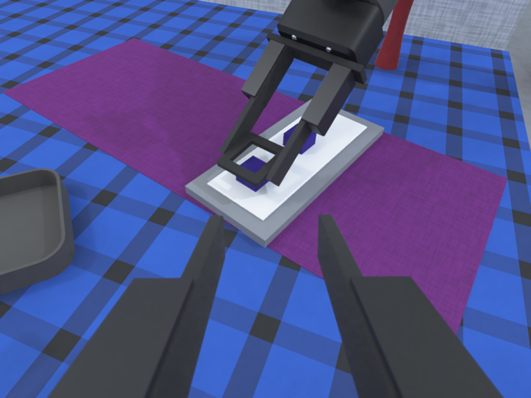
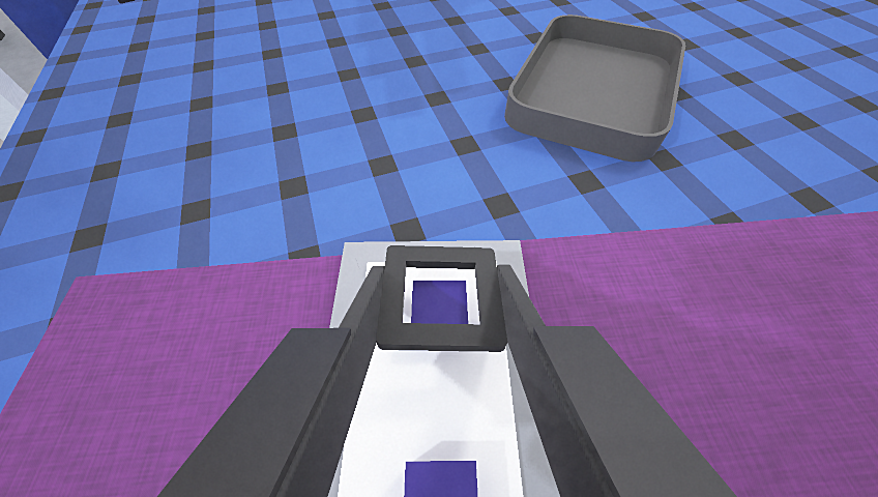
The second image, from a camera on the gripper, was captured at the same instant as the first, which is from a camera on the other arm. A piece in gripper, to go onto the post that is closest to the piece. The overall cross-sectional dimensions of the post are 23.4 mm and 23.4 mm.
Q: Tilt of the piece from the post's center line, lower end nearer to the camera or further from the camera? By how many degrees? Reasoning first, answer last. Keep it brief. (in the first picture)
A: If it were straight, the piece would be seen about 50° from end-on
It's seen about 47° from end-on
Its upper end leans 50 - 47 = 3° nearer to the camera, so its lower end points further from the camera
Answer: further, 3°
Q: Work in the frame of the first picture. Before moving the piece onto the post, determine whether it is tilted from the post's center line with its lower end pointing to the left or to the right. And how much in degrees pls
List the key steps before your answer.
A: Lower end at (254, 160)
10 mm back along its center line: (252, 151)
If it were straight, that would be at (254, 150)
The difference has a component of 1.5 px to the left
At about 1.19 px/mm, that's 1.5 / 1.19 = 1.3 mm
Its upper end leans asin(1.3 / 10) = 7° that way, so its lower end points to the right
Answer: right, 7°
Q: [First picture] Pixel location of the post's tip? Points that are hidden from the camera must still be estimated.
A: (254, 167)
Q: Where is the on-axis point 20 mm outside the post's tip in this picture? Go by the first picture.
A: (254, 149)
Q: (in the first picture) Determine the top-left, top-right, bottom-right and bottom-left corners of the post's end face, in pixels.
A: (235, 168), (253, 155), (273, 166), (255, 180)
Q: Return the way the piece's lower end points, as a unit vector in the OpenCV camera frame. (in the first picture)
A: [0.10, 0.64, 0.76]
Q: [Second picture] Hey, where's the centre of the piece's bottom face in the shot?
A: (440, 297)
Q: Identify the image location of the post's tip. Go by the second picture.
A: (439, 304)
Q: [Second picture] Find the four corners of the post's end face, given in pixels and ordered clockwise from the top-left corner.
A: (412, 280), (465, 279), (468, 330), (410, 331)
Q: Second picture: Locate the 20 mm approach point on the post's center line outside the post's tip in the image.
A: (439, 281)
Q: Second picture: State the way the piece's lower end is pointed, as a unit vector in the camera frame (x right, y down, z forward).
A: [-0.04, 0.67, 0.75]
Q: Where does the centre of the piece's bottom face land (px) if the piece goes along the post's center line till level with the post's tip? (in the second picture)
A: (441, 305)
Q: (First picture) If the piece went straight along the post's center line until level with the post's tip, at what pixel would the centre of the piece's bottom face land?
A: (254, 166)
